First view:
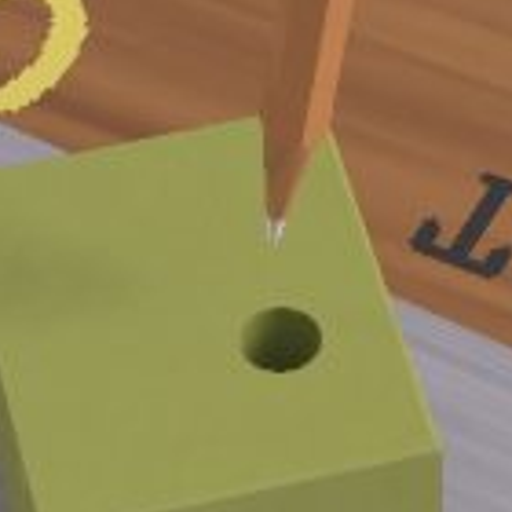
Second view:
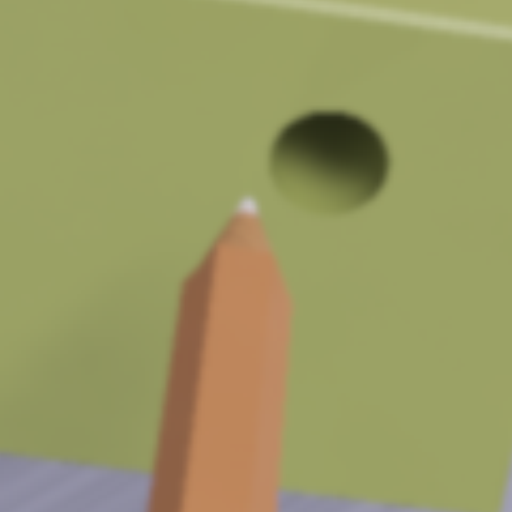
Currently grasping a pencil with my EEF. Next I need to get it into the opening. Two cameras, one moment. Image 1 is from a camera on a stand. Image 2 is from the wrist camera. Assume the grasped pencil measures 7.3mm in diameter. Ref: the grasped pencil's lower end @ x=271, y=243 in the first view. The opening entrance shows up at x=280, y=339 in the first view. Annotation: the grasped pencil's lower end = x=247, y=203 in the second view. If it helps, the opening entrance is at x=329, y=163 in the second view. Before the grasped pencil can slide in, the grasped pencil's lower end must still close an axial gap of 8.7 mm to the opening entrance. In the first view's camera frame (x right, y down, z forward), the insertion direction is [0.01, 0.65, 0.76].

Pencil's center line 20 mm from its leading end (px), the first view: x=297, y=103
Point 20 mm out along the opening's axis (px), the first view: x=273, y=215
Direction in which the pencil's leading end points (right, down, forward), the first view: [-0.15, 0.71, 0.69]
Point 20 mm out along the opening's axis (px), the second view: x=328, y=312
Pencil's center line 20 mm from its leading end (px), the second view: x=235, y=310
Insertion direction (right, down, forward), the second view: [0.00, -0.57, 0.82]
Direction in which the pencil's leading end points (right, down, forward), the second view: [0.01, -0.41, 0.91]
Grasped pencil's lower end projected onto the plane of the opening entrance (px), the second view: x=250, y=141
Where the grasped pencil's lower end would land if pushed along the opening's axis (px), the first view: x=274, y=296

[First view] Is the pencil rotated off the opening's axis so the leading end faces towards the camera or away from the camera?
Towards

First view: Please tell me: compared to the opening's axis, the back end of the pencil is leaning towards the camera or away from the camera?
Away

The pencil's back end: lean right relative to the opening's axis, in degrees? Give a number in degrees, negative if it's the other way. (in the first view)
+10

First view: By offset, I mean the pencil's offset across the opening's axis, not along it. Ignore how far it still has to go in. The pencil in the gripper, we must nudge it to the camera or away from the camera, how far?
To the camera, 5.9 mm.

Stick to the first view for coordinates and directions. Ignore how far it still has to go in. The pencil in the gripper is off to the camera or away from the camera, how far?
Away from the camera, 5.9 mm.
